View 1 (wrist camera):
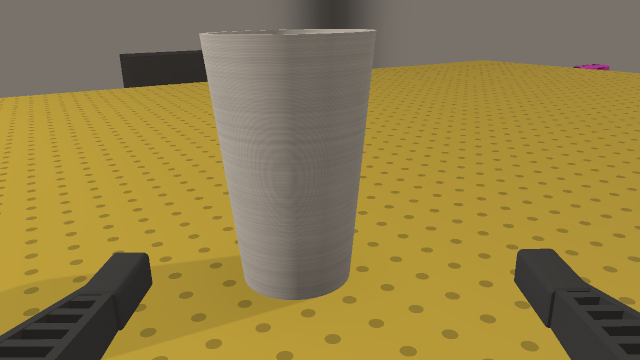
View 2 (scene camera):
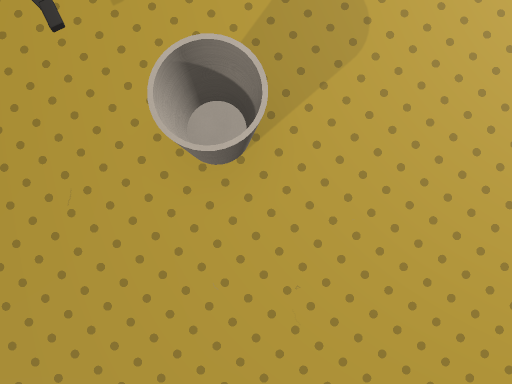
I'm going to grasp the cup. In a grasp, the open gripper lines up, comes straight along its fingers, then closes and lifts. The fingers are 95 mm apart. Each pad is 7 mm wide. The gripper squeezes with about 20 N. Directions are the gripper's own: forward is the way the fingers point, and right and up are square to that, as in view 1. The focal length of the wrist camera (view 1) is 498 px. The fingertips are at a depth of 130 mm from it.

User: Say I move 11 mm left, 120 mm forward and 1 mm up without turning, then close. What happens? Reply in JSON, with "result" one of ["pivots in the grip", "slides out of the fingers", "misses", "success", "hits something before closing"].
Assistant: {"result": "success"}

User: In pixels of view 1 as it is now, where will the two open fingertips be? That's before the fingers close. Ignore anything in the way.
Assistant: (210, 149) and (404, 146)
